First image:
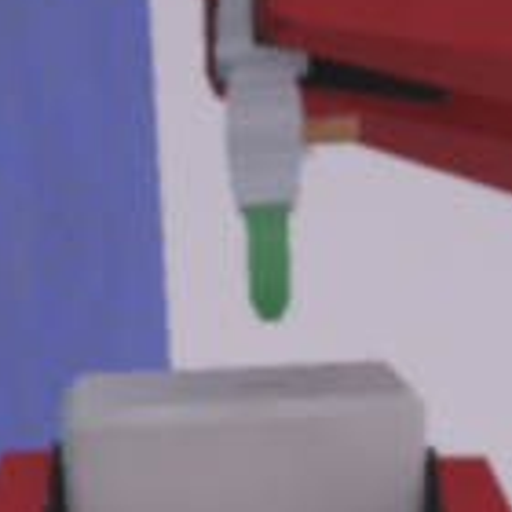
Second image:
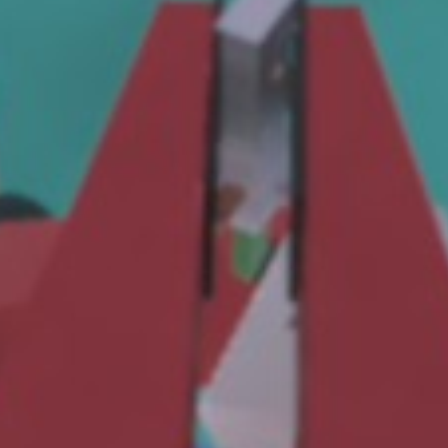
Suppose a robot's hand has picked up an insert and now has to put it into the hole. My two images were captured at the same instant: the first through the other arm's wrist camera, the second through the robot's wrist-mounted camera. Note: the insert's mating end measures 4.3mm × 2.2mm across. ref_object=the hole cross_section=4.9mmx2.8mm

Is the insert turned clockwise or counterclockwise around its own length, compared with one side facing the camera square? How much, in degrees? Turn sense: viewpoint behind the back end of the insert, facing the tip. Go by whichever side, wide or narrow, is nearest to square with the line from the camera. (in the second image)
Unclear from this view: probably between 47.0° clockwise and 8.0° clockwise. I'd look again from closer, or from another side.

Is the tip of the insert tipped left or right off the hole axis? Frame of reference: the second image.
Left

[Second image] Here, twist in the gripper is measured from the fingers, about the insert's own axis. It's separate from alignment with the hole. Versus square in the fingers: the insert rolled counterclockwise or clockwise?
Clockwise

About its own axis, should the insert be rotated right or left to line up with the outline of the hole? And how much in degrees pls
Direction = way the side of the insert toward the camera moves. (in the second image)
Hard to tell from this view: somewhere between 5.0° left and 24.0° right. I'd look again from closer, or from another side.

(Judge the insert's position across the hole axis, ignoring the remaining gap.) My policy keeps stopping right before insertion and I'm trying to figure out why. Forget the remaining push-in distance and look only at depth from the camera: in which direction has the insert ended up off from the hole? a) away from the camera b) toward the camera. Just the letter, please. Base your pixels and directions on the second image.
a

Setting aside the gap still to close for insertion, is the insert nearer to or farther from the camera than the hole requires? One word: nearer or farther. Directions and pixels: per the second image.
farther

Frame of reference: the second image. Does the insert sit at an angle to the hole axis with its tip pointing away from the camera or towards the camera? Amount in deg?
Away, 14.3°

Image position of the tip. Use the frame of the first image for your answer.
(271, 321)

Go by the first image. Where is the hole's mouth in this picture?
(260, 385)

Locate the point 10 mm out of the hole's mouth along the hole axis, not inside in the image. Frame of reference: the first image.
(258, 286)

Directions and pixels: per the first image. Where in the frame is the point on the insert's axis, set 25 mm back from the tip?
(261, 63)

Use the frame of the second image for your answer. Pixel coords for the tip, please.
(249, 274)

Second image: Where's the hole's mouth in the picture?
(303, 313)

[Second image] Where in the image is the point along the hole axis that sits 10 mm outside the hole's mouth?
(277, 253)

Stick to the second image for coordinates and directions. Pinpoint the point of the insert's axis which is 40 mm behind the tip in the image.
(257, 9)

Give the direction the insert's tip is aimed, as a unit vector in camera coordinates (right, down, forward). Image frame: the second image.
[-0.01, 0.59, 0.81]

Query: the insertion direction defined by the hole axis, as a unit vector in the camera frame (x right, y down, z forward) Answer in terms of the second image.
[0.33, 0.67, 0.67]

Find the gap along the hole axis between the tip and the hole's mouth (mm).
7.3 mm

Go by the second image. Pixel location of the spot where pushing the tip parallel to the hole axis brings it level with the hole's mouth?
(268, 317)

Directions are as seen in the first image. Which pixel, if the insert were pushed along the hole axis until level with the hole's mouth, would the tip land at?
(272, 394)
